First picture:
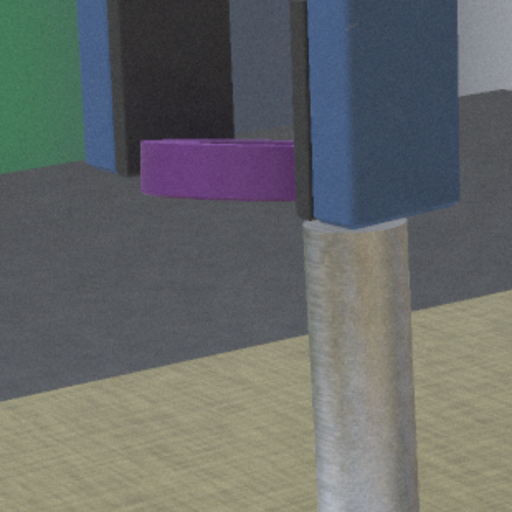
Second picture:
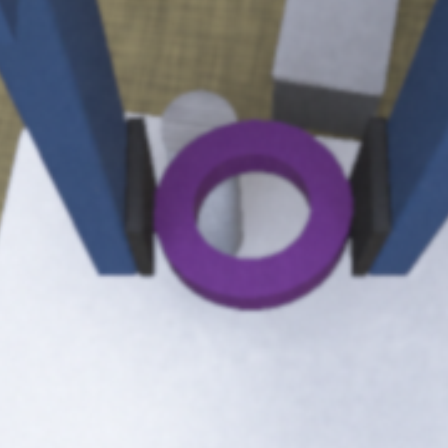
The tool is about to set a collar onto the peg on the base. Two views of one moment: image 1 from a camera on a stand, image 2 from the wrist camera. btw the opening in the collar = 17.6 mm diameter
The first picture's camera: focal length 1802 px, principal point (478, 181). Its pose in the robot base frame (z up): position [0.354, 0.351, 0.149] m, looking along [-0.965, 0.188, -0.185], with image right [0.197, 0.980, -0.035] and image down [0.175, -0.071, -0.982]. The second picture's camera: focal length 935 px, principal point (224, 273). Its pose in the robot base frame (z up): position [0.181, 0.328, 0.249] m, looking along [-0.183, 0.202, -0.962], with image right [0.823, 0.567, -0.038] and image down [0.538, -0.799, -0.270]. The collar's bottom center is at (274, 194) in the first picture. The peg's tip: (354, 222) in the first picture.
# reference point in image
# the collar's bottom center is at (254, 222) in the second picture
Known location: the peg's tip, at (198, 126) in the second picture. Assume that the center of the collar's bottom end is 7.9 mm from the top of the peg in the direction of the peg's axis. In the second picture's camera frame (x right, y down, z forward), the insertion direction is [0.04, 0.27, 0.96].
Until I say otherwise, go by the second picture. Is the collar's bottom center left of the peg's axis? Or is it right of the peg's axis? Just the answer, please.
Right
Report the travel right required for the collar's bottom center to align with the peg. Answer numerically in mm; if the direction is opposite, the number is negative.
-7.4
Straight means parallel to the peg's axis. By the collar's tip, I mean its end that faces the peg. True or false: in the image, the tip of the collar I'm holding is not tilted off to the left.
True
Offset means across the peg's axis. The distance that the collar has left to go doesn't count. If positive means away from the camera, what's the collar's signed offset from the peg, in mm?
-20.8 mm
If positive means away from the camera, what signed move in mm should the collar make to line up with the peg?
+20.8 mm
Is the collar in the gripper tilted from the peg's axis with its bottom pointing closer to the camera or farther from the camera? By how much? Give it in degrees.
8° closer
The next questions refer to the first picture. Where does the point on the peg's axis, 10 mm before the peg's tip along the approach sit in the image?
(351, 143)
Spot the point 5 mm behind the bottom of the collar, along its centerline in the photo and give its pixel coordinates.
(275, 150)
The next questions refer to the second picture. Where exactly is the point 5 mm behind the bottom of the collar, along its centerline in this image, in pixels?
(251, 207)
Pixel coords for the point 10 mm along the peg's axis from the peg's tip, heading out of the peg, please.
(194, 99)
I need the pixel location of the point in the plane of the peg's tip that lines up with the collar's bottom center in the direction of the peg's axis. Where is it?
(254, 237)
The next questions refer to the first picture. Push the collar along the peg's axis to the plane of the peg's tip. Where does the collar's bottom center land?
(278, 262)
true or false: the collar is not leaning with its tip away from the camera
true
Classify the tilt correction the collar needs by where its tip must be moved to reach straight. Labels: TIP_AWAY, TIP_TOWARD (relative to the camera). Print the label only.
TIP_AWAY
